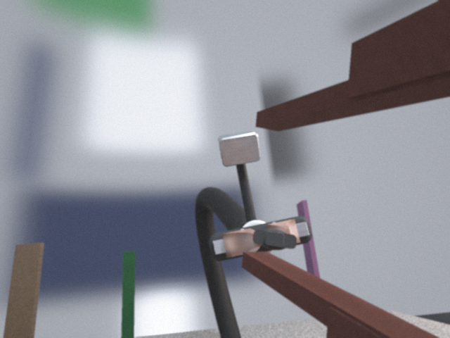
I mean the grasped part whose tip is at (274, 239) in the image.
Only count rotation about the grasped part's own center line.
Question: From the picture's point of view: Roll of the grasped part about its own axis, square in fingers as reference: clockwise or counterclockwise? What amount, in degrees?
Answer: Clockwise, 19.2°
